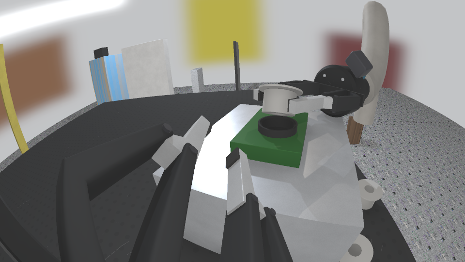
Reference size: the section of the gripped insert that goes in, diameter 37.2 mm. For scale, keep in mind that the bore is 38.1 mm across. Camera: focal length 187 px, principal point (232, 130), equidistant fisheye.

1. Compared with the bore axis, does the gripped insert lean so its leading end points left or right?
Left
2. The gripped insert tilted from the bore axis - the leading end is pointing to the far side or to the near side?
Near side
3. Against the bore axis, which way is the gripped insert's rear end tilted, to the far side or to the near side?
Far side
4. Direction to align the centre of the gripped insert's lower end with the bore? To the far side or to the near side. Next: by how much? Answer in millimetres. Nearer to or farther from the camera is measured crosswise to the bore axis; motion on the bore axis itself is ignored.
Unclear from this view: somewhere between 9.0 mm to the near side and 4.0 mm to the far side. I'd look again from closer, or from another side.
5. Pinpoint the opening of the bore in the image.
(277, 122)
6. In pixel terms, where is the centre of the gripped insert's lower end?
(278, 114)
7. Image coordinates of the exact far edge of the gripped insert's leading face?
(277, 115)
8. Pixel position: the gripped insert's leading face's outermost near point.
(278, 112)
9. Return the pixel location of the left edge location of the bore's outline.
(261, 121)
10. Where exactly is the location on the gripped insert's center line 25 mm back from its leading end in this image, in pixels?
(280, 92)
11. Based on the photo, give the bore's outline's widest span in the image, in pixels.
33 px
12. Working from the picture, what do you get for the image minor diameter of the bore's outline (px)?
13 px
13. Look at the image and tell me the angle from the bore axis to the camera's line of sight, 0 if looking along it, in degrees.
67.2°
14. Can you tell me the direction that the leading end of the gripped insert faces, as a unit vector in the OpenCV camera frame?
[-0.13, 0.99, 0.03]
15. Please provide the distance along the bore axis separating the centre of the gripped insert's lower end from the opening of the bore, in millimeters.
10.0 mm
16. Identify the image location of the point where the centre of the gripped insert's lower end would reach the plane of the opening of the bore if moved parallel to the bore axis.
(277, 122)
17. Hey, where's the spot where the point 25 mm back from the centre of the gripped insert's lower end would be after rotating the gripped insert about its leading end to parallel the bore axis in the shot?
(278, 92)
